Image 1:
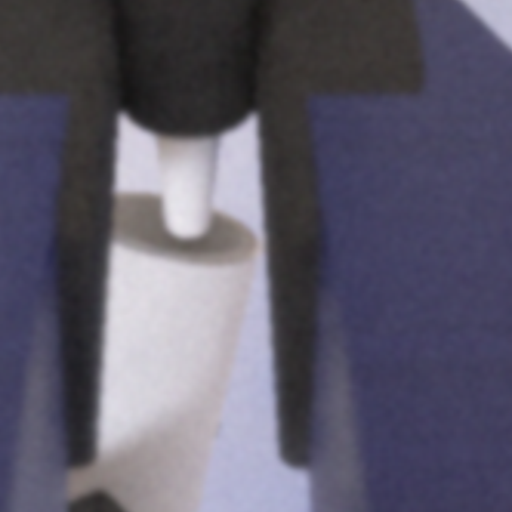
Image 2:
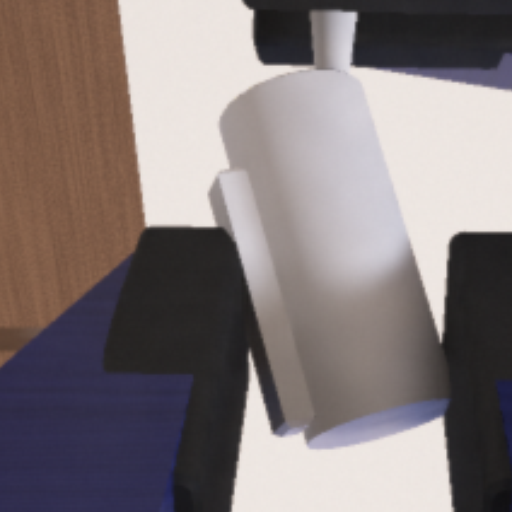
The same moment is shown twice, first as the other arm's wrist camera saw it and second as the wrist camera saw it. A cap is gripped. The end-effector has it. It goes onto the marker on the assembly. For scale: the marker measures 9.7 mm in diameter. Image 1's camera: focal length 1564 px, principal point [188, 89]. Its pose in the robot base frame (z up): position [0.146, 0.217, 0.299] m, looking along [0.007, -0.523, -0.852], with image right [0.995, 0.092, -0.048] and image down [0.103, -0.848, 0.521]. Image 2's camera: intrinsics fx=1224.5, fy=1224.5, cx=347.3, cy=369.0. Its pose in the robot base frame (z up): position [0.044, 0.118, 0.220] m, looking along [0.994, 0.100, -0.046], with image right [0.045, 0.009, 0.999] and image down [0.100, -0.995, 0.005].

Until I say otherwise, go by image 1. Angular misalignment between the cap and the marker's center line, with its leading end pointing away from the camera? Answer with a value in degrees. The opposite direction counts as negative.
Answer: +17
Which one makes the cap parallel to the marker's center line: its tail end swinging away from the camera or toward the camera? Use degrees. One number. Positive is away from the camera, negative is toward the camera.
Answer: +17
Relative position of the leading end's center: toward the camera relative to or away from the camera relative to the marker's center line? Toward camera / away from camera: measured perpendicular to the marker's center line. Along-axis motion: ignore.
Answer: Away
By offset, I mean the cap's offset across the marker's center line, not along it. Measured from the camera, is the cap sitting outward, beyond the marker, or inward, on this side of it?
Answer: Outward
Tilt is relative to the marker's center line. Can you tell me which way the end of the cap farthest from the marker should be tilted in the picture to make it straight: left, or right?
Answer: Right
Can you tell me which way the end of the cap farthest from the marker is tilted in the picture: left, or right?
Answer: Left
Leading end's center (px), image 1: [172, 223]
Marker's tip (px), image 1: [188, 222]
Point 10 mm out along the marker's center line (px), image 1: [188, 336]
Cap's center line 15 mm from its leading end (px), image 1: [130, 414]
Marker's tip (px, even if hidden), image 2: [332, 77]
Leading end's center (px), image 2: [290, 105]
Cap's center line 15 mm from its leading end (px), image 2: [337, 266]
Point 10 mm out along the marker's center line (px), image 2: [330, 192]
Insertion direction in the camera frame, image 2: [0.02, -1.00, 0.01]
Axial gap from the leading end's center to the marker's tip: 2.8 mm
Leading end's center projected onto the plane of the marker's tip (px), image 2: [290, 73]
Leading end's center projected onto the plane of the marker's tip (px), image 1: [172, 191]
